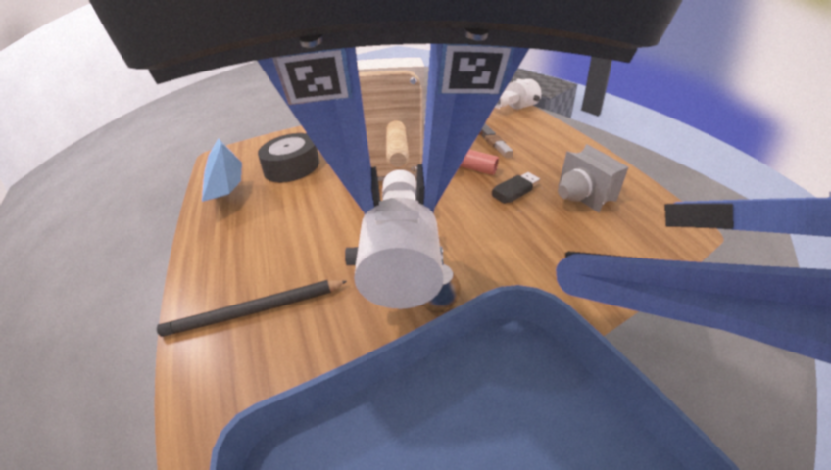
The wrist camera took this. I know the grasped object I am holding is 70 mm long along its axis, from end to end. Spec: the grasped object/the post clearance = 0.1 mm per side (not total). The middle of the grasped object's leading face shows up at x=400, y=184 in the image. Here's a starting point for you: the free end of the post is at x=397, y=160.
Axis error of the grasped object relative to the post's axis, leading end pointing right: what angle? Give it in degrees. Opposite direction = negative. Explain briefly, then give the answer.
Leading end at x=400, y=184
50 mm back along its center line: x=399, y=246
If it were straight, that would be at x=405, y=248
The difference has a component of 5.8 px left
At about 2.39 px/mm, that's 5.8 / 2.39 = 2.4 mm
Its back end leans asin(2.4 / 50) = 3° that way, so its leading end points right
Answer: 3
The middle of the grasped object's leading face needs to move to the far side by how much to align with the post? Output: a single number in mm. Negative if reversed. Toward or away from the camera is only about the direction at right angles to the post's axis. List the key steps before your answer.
Leading end at x=400, y=184, post at x=397, y=160
Gap along the axis ≈ 15.4 mm
Pushed straight on, it lands at x=399, y=170
Its miss has a component of 10.0 px to the far side
Scale that way ≈ 1.53 px/mm
Offset = 10.0 / 1.53 = 6.5 mm
Answer: -6.5
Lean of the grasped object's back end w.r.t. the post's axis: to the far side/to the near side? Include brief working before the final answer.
If it were straight, the grasped object would be seen about 33° from end-on
It's seen about 31° from end-on
Its back end leans 33 - 31 = 2° to the near side, so its leading end points to the far side
Answer: Near side
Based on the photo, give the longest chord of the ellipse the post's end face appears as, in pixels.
17
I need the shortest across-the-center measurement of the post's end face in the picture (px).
14
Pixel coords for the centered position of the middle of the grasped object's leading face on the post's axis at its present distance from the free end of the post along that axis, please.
x=398, y=174
